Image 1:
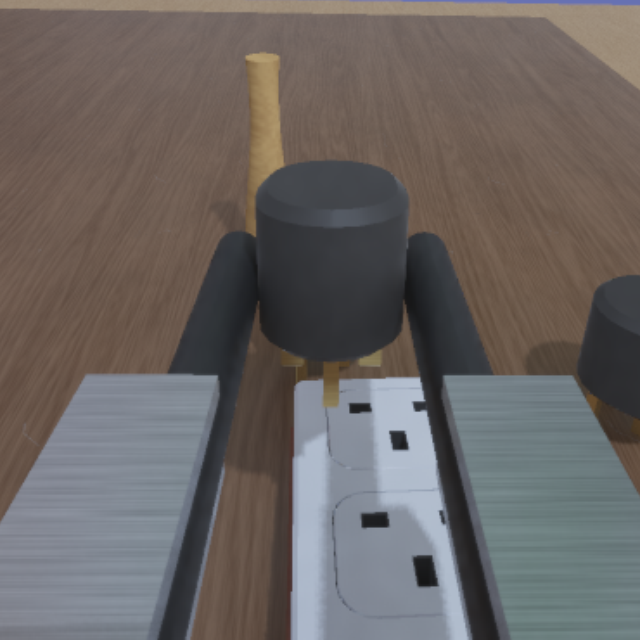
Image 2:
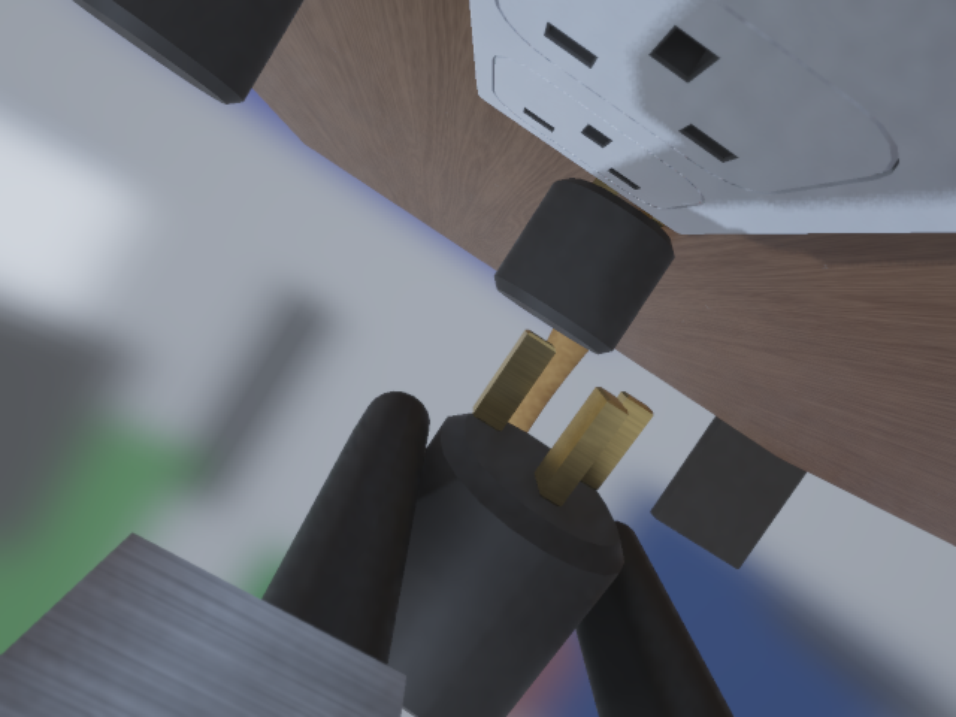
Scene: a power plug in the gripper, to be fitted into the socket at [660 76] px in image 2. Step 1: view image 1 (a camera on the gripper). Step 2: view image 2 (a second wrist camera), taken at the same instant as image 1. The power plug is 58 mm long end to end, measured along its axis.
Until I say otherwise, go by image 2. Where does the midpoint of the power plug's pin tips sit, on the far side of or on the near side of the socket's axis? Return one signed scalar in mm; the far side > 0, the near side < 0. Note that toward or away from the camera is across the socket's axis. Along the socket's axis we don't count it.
28
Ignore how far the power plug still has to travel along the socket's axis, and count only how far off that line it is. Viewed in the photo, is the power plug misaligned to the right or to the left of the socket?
Right
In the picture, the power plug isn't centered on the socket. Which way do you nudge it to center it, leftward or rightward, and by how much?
Leftward, 17 mm
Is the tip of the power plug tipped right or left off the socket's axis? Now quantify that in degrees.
0 degrees
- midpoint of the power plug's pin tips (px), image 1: (330, 382)
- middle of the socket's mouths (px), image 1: (420, 546)
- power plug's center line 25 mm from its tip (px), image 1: (331, 301)
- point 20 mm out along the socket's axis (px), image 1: (424, 487)
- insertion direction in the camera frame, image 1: [-0.01, 0.92, 0.38]
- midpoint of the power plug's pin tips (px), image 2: (602, 384)
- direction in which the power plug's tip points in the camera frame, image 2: [0.54, -0.82, -0.19]
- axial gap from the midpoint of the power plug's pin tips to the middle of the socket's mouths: 36 mm
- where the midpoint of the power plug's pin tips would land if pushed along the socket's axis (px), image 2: (734, 200)
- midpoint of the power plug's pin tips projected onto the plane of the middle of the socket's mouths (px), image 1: (330, 484)
